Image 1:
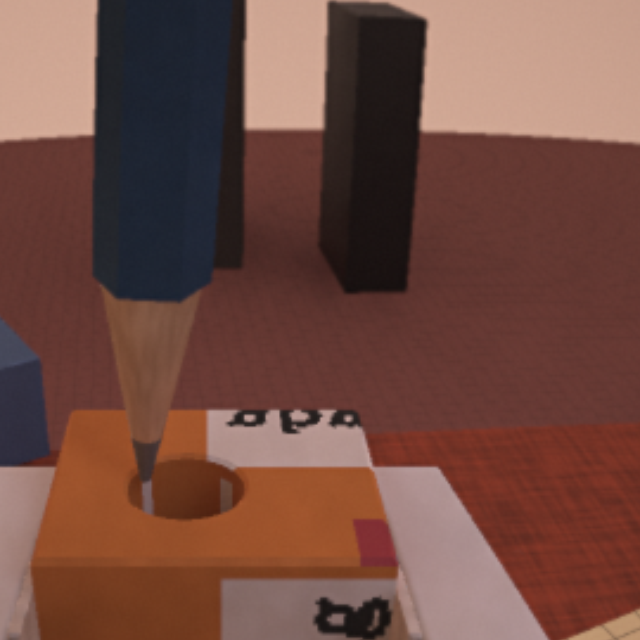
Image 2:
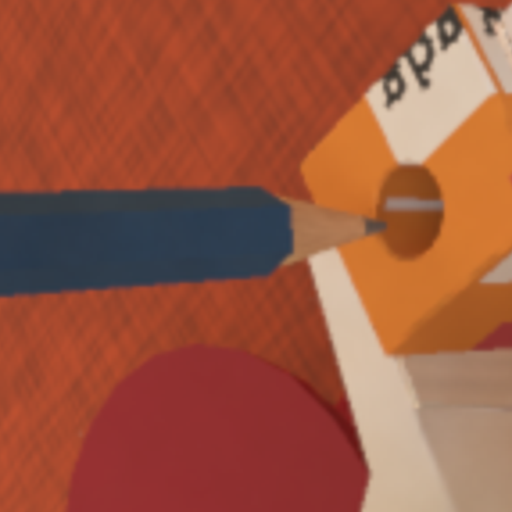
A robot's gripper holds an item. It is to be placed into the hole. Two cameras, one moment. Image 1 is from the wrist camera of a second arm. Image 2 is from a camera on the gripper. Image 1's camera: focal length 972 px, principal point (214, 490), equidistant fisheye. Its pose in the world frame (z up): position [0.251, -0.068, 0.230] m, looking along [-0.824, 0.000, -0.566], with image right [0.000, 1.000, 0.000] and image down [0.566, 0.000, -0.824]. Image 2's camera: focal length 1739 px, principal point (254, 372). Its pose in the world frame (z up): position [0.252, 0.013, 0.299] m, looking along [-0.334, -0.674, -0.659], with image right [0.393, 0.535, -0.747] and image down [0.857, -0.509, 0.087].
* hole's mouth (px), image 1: (186, 484)
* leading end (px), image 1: (145, 479)
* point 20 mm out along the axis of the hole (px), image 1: (181, 186)
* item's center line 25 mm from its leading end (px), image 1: (159, 105)
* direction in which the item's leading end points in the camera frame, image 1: [-0.07, 0.80, 0.60]
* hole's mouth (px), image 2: (406, 211)
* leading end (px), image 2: (384, 225)
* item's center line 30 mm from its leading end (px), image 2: (114, 239)
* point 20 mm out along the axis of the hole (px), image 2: (218, 208)
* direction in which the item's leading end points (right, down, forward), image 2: [0.69, -0.09, 0.72]
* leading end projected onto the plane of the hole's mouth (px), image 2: (385, 225)
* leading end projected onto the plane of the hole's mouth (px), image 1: (145, 481)
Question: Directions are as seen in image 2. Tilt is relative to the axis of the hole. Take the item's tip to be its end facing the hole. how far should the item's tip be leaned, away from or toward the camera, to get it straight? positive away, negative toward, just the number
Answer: -6°
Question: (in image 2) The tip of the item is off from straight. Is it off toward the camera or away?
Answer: away
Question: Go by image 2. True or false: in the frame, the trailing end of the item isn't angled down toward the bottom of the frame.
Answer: False
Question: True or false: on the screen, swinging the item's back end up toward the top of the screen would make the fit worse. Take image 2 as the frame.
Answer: False
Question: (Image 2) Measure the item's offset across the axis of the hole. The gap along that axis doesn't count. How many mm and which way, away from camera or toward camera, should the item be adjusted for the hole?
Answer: 2 mm toward the camera.
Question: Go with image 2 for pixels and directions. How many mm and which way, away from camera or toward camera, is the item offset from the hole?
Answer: 2 mm away from the camera.
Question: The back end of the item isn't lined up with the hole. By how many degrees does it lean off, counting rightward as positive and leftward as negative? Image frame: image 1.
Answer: +3°
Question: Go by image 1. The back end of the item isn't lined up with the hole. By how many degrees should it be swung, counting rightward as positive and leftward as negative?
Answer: -3°
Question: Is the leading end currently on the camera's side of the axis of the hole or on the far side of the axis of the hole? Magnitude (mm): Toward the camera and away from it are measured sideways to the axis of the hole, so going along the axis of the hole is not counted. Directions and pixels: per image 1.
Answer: far side, 1 mm
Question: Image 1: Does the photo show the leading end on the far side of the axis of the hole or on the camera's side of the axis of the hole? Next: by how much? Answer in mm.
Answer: far side, 1 mm
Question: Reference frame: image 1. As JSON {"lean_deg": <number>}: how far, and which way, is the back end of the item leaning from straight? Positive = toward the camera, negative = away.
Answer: {"lean_deg": 5}
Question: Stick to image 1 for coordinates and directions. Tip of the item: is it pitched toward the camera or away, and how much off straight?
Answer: Away, 5°
